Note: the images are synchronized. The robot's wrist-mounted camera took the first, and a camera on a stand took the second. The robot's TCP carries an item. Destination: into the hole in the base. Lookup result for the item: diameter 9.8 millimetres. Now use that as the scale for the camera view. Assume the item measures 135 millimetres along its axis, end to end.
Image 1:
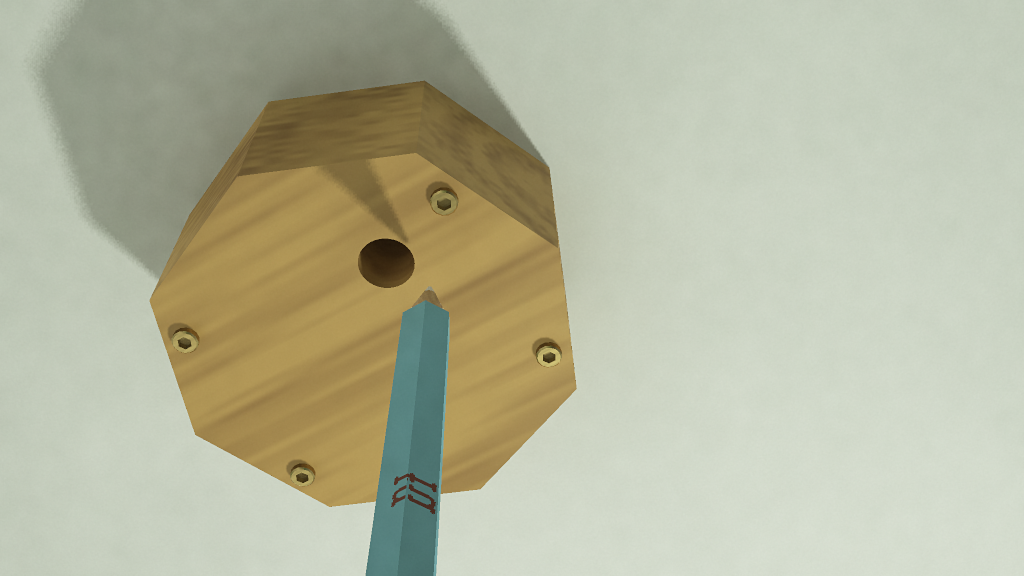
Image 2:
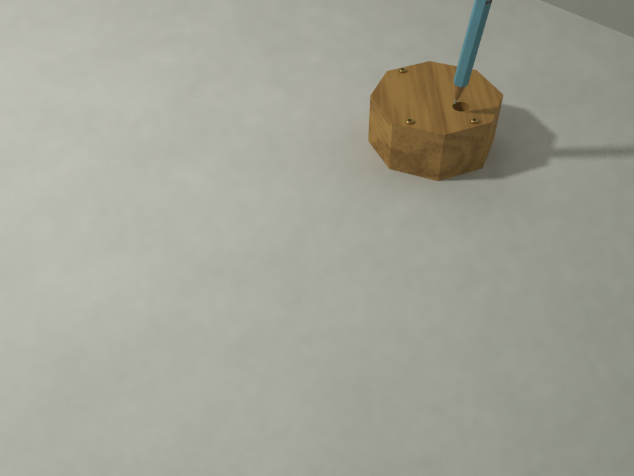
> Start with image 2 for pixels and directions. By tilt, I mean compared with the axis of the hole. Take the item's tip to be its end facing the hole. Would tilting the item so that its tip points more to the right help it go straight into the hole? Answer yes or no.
yes

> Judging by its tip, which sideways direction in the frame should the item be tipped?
Right

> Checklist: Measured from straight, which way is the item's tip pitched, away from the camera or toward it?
The tip is pitched 2° away from the camera.

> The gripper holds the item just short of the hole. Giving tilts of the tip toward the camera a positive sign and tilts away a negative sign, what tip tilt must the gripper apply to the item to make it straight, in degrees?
+2°

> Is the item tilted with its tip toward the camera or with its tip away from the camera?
It's tilted 2° with its tip away from the camera.

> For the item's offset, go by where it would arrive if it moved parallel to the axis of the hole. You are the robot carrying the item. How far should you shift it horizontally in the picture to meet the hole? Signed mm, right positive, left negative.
+4 mm

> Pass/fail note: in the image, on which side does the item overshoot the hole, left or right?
Left

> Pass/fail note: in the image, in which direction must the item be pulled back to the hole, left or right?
Right

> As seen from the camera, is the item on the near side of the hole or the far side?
near
